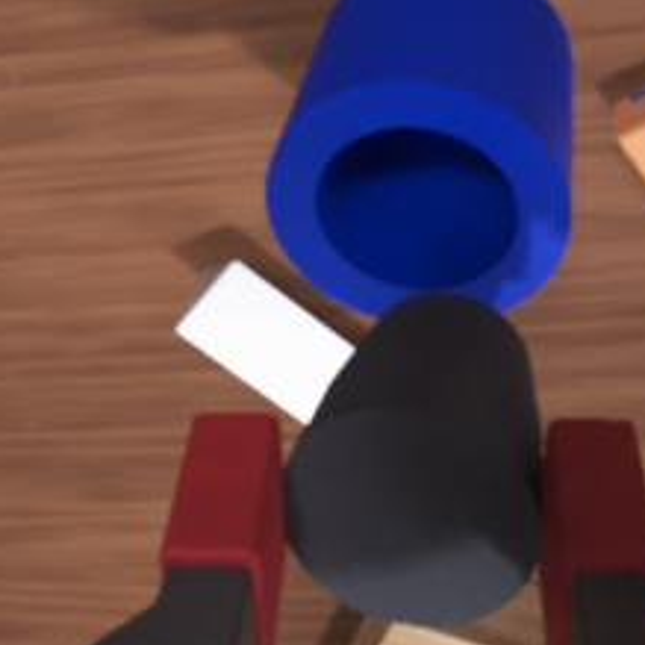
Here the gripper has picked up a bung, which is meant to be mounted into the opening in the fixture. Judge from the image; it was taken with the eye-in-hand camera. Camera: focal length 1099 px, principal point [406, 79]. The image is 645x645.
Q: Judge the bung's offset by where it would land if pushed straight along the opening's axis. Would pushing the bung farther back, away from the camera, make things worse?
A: Yes
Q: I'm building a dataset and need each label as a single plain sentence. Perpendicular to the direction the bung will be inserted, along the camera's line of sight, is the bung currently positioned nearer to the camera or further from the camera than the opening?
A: It is positioned further from the camera.
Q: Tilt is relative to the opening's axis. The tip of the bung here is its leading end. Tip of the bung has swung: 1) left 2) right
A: 2
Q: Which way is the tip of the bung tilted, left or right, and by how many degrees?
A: Right, 5 degrees
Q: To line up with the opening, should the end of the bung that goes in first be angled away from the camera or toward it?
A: toward
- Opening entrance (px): [415, 212]
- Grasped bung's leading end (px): [447, 365]
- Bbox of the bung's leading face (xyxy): [365, 292, 530, 435]
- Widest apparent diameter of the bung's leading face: 168 px
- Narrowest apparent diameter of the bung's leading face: 140 px
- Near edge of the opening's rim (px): [428, 128]
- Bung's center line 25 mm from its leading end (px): [411, 502]
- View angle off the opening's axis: 39 deg
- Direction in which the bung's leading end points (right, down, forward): [0.18, -0.33, 0.92]
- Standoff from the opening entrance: 11.7 mm
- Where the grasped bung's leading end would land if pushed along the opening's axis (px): [456, 301]
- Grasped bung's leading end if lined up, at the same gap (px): [403, 273]
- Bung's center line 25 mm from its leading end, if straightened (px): [424, 538]
